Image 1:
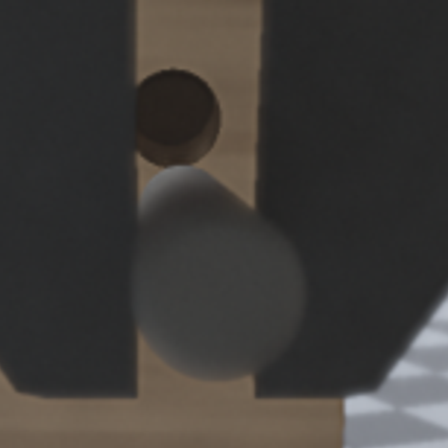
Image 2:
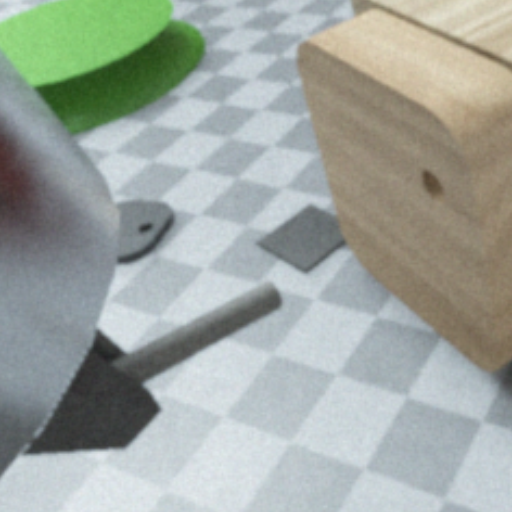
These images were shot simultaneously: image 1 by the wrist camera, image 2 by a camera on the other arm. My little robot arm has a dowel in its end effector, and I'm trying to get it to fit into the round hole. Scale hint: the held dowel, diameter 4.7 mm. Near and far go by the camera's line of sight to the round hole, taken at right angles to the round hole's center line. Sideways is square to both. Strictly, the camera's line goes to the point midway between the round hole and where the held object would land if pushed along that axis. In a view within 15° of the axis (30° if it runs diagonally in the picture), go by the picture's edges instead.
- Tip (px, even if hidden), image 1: (183, 212)
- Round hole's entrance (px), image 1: (173, 119)
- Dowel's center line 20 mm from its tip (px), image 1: (193, 235)
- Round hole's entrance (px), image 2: (433, 186)
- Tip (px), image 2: (276, 293)
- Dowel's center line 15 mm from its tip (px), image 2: (183, 343)
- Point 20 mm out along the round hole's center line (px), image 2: (336, 245)
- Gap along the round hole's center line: 31.8 mm
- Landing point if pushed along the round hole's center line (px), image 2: (435, 195)
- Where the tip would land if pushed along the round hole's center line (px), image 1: (175, 148)

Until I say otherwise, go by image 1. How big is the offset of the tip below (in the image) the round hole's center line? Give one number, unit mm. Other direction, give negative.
1.9

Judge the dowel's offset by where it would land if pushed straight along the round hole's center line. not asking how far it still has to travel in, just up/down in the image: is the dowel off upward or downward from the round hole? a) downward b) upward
a

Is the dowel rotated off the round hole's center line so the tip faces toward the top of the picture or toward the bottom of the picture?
Down

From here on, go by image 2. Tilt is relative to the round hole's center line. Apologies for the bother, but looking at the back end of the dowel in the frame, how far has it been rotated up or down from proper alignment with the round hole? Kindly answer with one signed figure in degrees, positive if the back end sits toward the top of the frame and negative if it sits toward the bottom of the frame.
+3.5°

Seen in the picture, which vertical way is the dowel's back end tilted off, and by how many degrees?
Up, 3.5°

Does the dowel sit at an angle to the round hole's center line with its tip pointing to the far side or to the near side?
Far side

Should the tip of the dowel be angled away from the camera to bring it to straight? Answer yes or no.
no

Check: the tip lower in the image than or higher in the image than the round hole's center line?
Lower

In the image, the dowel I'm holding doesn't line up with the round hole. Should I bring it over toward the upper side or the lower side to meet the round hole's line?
upper
